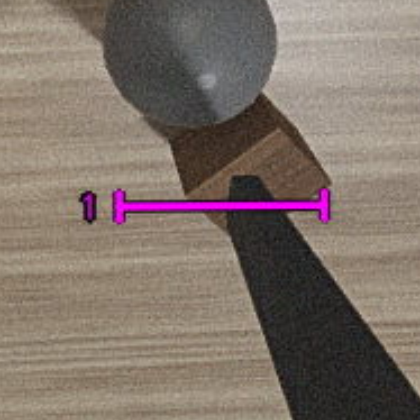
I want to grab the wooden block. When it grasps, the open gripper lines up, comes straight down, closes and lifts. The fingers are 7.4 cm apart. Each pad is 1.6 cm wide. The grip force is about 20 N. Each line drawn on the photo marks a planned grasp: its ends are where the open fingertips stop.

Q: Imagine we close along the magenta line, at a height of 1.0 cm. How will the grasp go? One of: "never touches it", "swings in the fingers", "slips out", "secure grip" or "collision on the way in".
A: slips out
